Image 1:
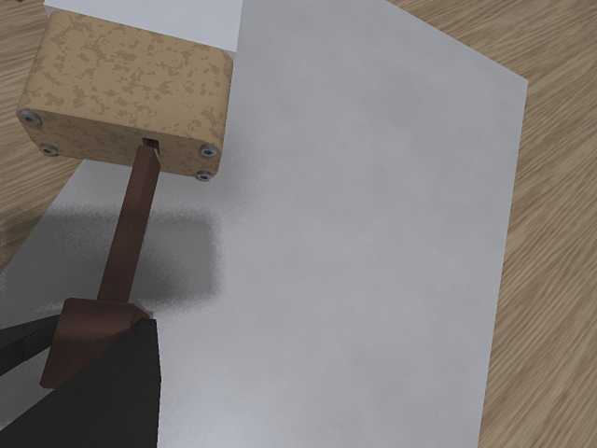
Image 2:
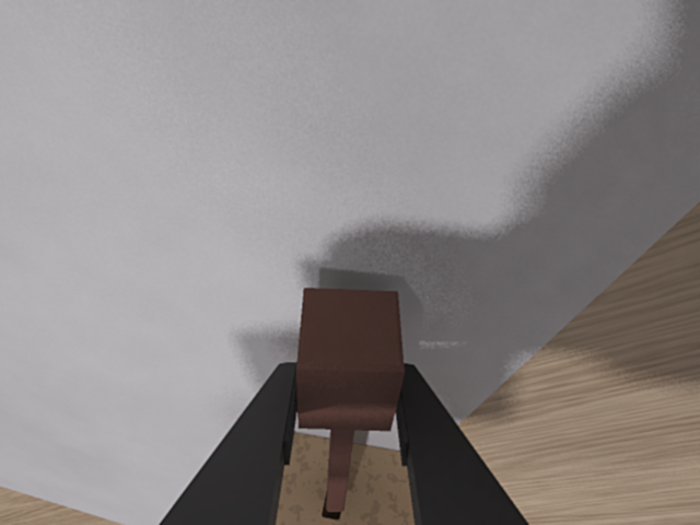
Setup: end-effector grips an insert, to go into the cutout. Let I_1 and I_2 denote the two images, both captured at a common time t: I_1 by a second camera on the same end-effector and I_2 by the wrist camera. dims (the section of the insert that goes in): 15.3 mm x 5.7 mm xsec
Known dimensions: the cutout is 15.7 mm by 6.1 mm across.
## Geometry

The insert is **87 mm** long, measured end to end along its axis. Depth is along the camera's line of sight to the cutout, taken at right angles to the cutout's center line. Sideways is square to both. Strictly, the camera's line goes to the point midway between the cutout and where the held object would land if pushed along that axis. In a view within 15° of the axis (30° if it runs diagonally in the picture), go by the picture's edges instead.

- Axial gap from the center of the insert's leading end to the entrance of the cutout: 2.6 mm
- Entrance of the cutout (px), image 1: (151, 148)
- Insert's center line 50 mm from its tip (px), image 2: (342, 411)
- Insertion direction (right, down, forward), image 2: [-0.02, 0.72, 0.69]
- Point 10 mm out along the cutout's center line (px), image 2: (335, 481)
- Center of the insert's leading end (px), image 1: (150, 156)

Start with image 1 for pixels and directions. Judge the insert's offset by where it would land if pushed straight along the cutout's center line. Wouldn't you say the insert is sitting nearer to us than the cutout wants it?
No
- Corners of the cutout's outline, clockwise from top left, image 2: (331, 469), (348, 473), (339, 520), (320, 517)
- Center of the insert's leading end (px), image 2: (335, 487)
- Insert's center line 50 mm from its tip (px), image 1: (119, 277)
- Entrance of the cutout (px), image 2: (335, 494)

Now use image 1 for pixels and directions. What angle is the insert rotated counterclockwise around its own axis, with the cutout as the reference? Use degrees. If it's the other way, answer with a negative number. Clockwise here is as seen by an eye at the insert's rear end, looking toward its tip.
10.2
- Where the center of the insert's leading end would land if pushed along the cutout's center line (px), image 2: (335, 491)
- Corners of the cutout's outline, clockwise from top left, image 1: (141, 137), (158, 140), (159, 159), (144, 157)
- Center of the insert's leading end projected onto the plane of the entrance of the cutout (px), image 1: (151, 150)

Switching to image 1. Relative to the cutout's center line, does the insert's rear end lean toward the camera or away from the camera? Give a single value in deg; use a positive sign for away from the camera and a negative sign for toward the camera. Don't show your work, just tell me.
-0.9
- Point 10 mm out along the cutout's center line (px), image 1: (146, 171)

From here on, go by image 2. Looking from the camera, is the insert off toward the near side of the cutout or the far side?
Far side

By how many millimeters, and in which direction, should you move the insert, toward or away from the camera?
1.1 mm toward the camera

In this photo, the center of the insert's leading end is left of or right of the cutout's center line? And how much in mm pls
Right, 0.2 mm
